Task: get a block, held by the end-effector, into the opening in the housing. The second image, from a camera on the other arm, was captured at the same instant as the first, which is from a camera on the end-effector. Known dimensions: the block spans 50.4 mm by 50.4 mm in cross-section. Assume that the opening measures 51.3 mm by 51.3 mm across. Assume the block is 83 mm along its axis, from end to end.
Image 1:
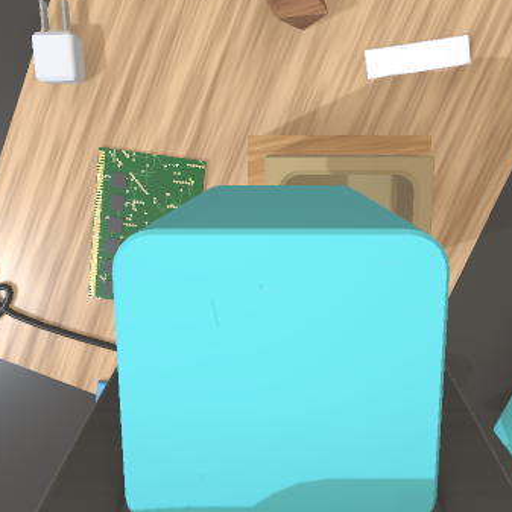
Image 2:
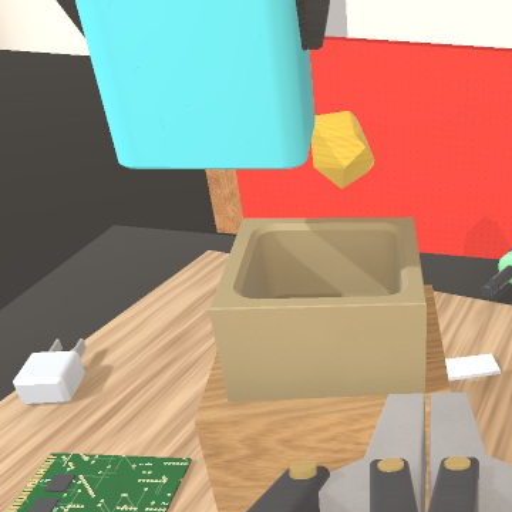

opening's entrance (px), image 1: (348, 240)
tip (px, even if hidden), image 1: (281, 264)
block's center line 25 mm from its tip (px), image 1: (281, 286)
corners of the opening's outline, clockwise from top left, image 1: (282, 175), (416, 175), (410, 302), (282, 302)
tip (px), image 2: (227, 140)
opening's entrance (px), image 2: (325, 256)
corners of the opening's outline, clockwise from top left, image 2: (259, 225), (396, 224), (403, 292), (236, 296)
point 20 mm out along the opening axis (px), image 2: (320, 201)
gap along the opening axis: 40 mm
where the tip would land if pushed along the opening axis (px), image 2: (246, 258)
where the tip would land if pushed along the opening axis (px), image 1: (281, 241)
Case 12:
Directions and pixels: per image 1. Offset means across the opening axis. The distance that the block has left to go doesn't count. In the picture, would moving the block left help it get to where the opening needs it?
No
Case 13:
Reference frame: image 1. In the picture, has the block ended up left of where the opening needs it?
Yes
